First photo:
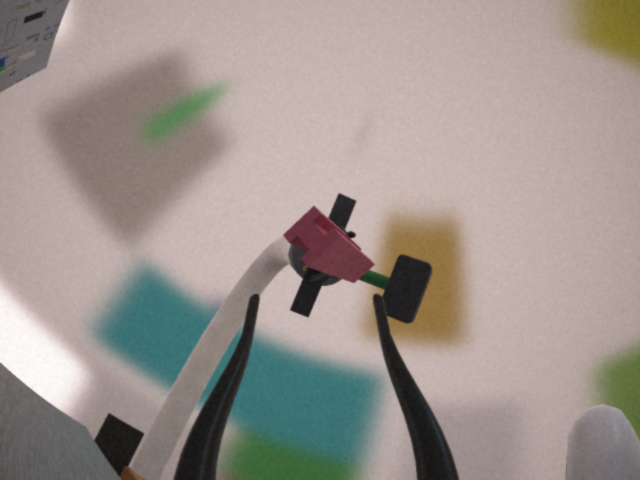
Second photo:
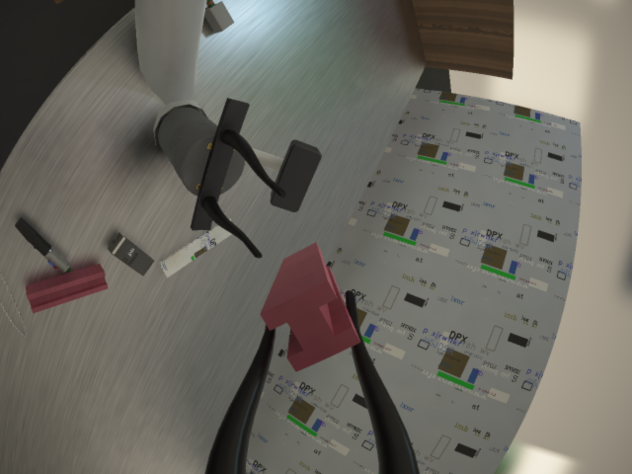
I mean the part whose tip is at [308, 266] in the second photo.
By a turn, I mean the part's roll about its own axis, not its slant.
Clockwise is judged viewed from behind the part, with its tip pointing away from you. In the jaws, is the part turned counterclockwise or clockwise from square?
counterclockwise
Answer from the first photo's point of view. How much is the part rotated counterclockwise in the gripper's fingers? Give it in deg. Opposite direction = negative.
-27
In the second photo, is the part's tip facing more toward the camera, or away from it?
away
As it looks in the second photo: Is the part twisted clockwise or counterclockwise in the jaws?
counterclockwise
